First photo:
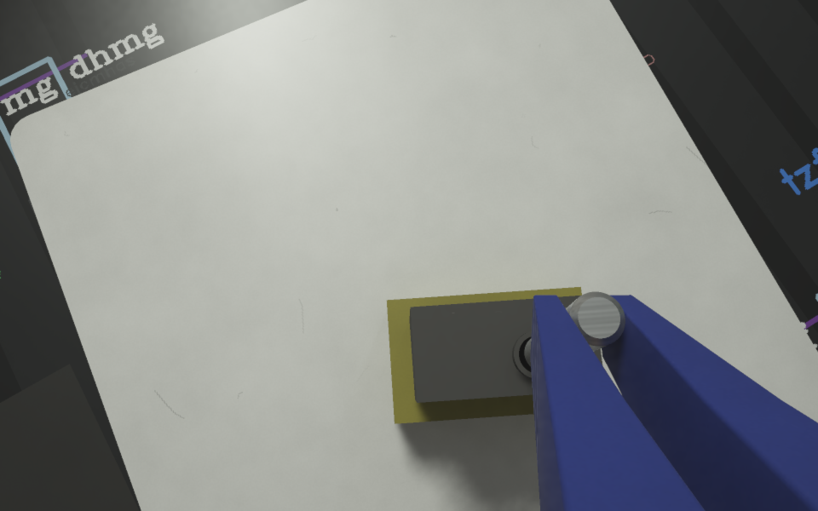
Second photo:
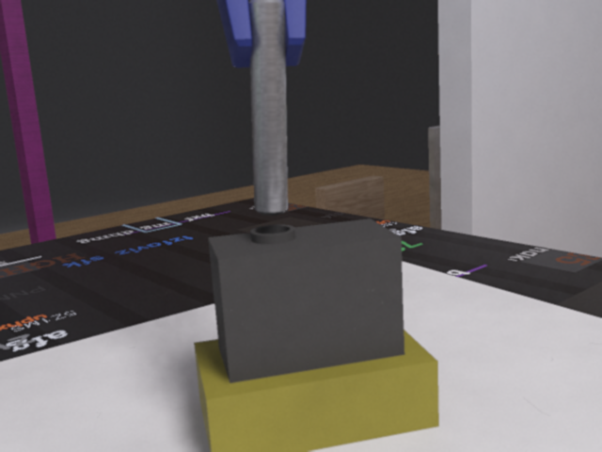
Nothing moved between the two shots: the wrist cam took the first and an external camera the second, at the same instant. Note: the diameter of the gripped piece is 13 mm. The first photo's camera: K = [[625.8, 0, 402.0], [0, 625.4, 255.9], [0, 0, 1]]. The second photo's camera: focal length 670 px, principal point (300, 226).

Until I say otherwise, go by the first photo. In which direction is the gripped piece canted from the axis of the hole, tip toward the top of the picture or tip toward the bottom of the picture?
down

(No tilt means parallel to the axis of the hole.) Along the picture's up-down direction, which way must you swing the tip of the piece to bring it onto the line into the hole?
Upward

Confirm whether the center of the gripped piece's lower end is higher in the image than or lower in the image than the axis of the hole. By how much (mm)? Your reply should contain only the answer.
0.0 mm
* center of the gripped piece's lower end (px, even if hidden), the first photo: (542, 353)
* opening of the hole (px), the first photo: (537, 354)
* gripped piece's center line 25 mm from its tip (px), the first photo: (555, 345)
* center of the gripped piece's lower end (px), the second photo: (271, 212)
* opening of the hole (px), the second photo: (272, 229)
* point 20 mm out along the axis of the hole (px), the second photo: (268, 179)
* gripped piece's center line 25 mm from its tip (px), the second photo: (269, 148)
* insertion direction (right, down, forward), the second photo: [0.06, 0.97, 0.23]
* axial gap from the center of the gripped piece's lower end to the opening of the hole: 7.1 mm
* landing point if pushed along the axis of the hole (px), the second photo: (272, 229)
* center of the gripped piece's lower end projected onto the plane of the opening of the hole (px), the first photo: (538, 354)
